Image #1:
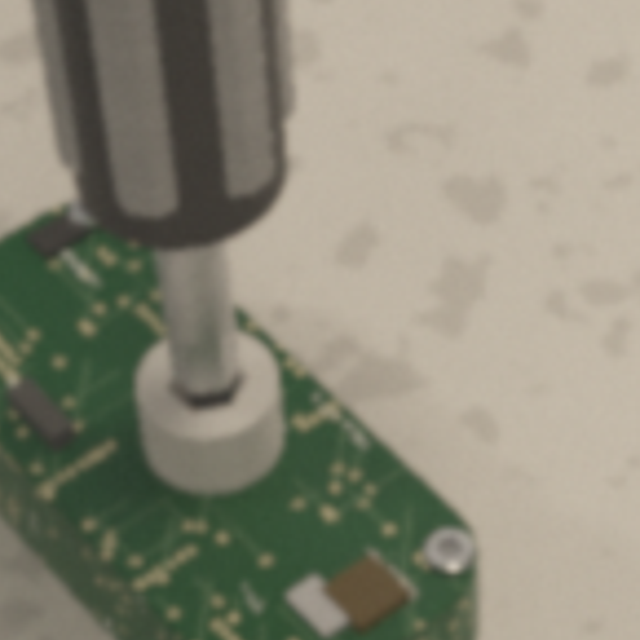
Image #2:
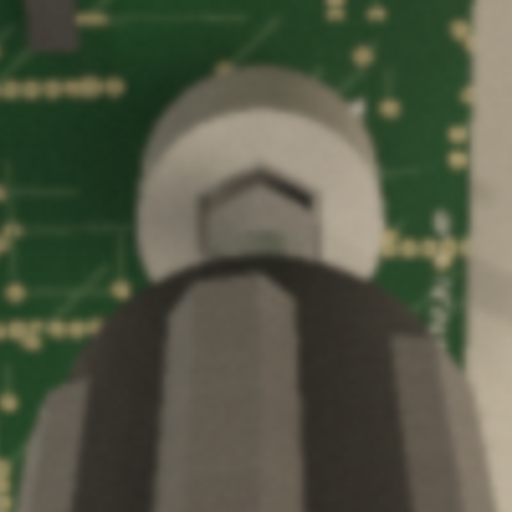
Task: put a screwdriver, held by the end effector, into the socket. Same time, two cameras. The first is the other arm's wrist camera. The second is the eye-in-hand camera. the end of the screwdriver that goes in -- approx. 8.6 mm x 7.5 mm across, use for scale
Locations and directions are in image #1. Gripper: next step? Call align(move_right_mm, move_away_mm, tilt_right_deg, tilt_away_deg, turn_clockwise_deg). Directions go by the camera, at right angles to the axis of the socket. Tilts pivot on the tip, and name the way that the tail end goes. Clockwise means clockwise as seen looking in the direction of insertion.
align(0.0, 0.1, 0, 0, 0)
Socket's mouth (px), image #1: (207, 382)
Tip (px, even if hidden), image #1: (205, 371)
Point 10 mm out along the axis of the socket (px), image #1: (200, 330)
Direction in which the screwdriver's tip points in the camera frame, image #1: [0.06, 0.62, 0.78]
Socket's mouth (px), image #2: (260, 226)
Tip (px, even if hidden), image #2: (260, 238)
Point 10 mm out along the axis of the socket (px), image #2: (261, 275)
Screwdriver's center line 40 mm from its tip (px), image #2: (262, 473)
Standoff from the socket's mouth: 2.3 mm
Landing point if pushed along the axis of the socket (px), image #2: (260, 227)
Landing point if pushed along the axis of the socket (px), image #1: (207, 382)
